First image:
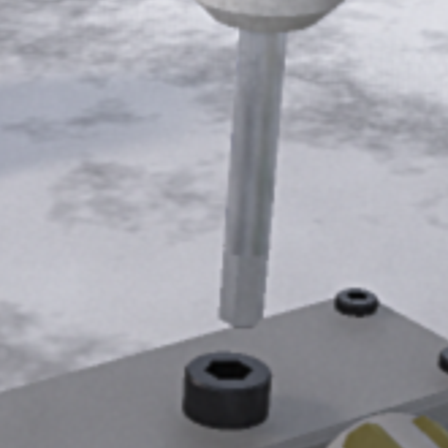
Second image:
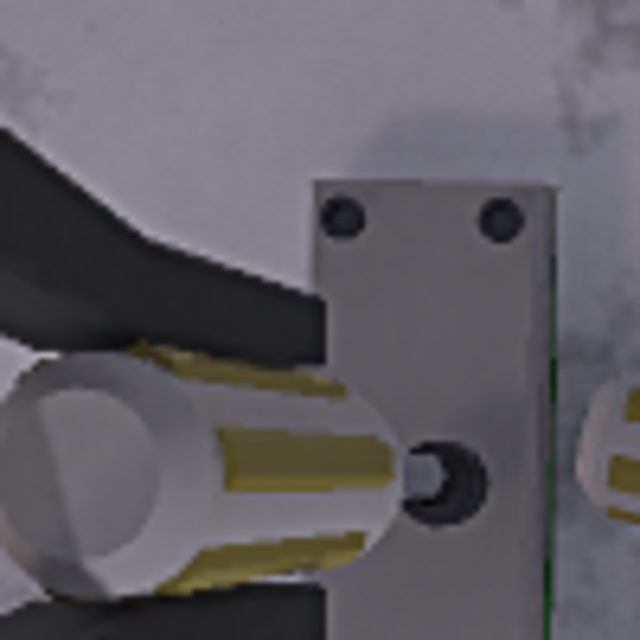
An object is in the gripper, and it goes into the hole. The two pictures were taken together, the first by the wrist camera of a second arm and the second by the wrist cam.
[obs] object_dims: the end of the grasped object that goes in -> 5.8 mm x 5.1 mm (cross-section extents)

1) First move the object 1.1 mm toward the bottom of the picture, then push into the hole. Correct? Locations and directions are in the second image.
Yes. It's already straight, so go ahead.
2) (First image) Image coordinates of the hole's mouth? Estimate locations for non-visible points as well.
(228, 369)
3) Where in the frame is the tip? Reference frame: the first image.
(240, 319)
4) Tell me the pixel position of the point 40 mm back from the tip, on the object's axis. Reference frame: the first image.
(264, 16)
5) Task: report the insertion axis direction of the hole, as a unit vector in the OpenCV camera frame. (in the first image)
[-0.02, 0.86, 0.52]
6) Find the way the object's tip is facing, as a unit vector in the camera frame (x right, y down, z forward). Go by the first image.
[-0.02, 0.86, 0.52]
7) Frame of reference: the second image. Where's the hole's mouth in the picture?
(435, 483)
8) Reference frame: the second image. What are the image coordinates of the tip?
(424, 475)
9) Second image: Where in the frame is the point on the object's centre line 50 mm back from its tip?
(294, 475)
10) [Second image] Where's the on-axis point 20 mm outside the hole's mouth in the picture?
(393, 484)
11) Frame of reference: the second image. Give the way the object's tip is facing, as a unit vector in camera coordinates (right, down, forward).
[0.13, 0.00, 0.99]
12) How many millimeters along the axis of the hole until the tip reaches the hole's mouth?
7.0 mm
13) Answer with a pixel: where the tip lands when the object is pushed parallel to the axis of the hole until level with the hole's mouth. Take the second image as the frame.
(438, 475)
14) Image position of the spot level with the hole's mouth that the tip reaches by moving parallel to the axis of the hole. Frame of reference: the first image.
(236, 368)
